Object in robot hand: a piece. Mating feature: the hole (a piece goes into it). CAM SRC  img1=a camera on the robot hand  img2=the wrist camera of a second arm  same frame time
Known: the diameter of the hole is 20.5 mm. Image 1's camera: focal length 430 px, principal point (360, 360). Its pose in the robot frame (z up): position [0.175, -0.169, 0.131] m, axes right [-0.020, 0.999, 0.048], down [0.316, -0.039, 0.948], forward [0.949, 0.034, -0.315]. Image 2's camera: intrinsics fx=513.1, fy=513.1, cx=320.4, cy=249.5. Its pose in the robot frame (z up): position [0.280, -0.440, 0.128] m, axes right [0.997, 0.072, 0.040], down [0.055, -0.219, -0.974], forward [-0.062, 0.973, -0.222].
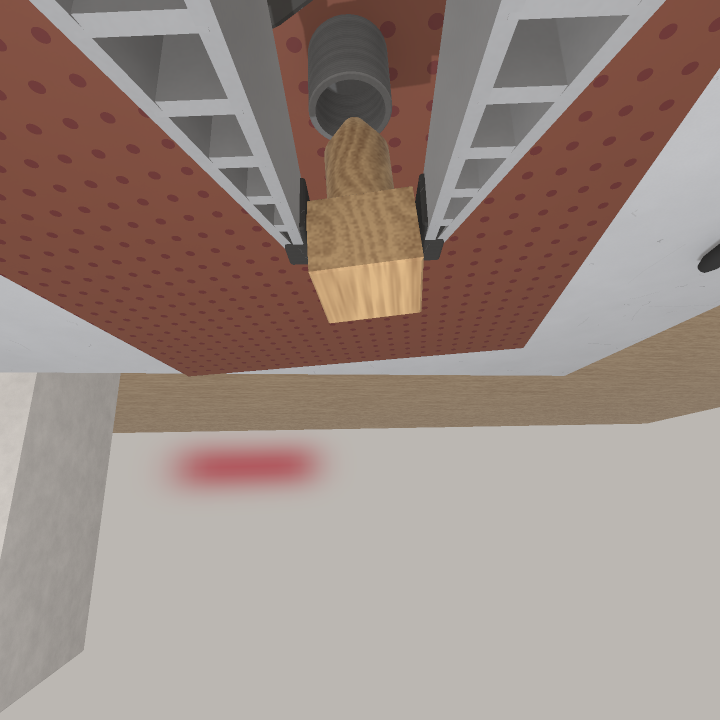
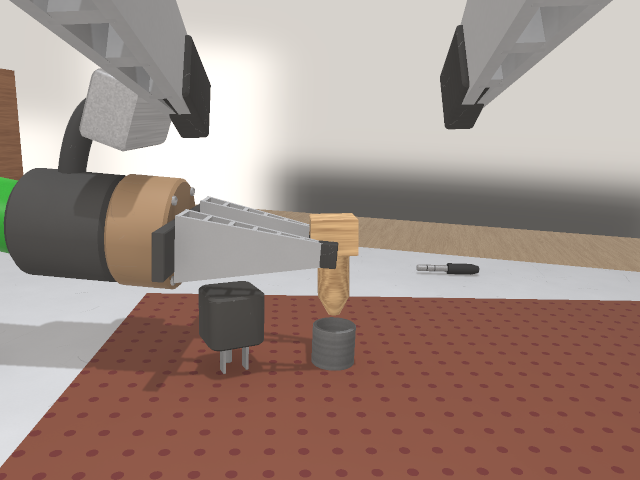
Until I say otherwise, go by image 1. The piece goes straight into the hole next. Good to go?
Not yet. Tilt the piece's tail end 3 degrees away from the camera, pivoting on its tip. Then guide it straight in.
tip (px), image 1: (353, 127)
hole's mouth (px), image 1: (350, 112)
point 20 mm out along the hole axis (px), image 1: (353, 167)
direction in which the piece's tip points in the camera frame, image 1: [-0.08, -0.93, 0.37]
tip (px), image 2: (333, 313)
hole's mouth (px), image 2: (334, 324)
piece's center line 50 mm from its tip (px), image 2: (332, 226)
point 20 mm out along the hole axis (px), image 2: (336, 290)
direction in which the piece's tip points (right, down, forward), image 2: [0.02, 0.98, 0.19]
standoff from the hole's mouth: 6 mm
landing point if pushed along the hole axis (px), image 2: (333, 324)
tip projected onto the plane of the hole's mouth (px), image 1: (352, 110)
